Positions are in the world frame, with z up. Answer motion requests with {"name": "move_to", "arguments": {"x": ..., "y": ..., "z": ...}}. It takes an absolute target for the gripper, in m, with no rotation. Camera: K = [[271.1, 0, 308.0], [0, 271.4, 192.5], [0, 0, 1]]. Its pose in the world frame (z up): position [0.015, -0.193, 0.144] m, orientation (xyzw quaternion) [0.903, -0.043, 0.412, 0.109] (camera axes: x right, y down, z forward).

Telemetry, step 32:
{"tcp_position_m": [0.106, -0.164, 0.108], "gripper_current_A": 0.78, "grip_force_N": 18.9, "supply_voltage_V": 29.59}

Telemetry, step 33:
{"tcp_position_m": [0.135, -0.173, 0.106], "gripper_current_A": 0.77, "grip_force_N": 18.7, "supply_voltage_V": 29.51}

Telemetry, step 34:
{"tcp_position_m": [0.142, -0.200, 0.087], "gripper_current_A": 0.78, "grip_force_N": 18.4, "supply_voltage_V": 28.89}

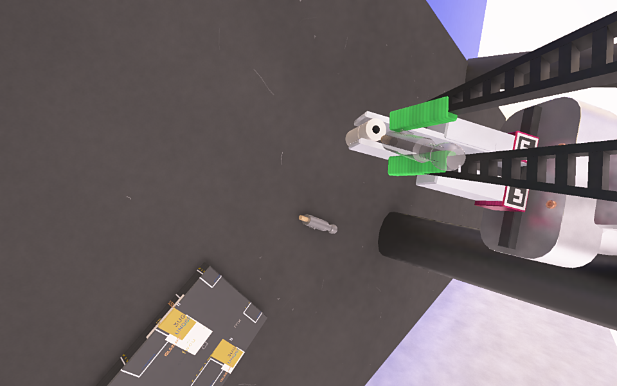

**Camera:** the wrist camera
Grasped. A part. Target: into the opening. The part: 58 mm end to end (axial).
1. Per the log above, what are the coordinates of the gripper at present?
[0.142, -0.200, 0.087]

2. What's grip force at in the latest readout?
18.4 N

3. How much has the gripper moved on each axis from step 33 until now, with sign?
[0.007, -0.027, -0.019]

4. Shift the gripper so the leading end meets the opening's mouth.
{"name": "move_to", "arguments": {"x": 0.144, "y": -0.195, "z": 0.081}}
